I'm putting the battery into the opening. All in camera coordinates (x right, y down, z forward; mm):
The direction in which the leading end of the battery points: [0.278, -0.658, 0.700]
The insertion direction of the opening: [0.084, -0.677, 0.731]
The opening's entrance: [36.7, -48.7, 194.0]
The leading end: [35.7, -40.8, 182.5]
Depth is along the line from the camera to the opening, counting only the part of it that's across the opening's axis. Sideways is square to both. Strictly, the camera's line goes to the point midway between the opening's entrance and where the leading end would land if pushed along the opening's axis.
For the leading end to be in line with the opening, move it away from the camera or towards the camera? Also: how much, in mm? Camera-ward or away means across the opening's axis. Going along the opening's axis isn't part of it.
away, 2.0 mm
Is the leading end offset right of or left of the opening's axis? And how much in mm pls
right, 0.6 mm
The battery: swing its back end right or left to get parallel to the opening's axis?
right
